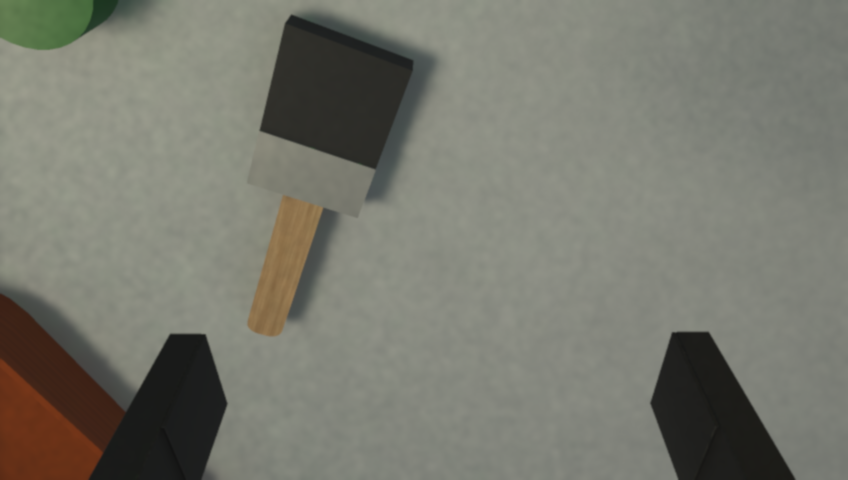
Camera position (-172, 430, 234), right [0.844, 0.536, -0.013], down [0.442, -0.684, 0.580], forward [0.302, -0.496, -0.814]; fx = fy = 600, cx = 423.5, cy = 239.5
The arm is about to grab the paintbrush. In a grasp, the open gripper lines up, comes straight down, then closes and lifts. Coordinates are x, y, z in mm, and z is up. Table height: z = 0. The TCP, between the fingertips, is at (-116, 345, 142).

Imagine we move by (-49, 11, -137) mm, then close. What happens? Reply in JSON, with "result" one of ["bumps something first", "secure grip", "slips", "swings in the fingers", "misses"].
{"result": "slips"}
